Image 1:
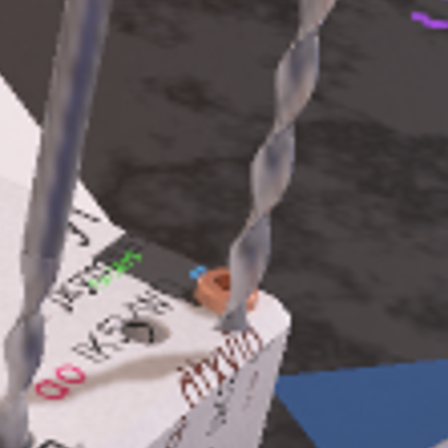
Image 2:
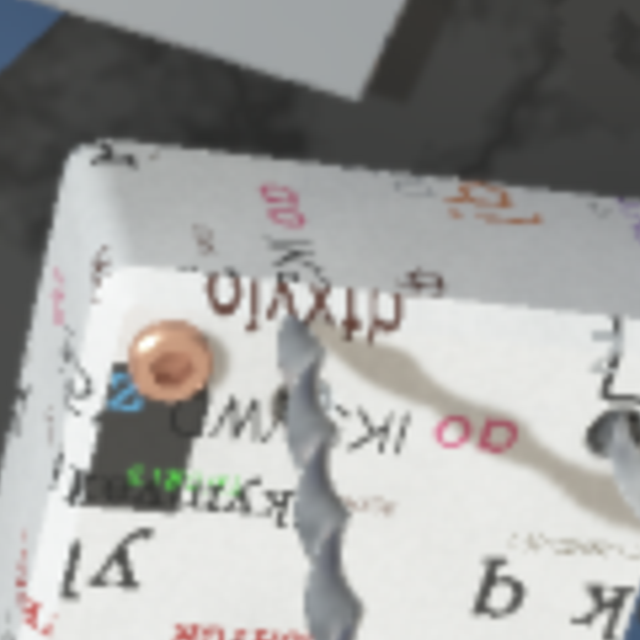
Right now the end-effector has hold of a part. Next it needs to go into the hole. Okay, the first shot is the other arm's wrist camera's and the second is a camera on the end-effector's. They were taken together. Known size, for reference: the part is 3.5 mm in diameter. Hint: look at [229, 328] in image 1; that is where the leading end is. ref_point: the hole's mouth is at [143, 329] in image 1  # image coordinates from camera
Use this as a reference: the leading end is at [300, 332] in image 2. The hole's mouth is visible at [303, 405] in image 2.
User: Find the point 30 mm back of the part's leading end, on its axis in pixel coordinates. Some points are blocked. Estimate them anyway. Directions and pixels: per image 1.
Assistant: [312, 14]
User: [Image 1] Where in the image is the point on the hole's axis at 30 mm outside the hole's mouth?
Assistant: [208, 33]
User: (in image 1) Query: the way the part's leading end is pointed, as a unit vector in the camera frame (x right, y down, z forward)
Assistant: [-0.14, 0.86, 0.49]
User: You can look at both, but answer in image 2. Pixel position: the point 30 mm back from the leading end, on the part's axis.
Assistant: [337, 626]
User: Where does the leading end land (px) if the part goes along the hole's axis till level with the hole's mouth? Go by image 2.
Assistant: [293, 314]
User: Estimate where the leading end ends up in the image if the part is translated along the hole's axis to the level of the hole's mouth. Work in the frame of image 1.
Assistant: [224, 350]
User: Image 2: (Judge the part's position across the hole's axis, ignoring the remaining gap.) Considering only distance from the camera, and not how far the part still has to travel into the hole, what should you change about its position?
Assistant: Move it farther from the camera
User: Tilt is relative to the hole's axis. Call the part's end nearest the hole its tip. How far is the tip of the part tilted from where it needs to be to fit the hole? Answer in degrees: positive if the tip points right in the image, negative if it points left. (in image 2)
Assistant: +7°
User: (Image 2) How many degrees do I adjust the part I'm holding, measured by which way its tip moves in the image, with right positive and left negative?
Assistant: -7°
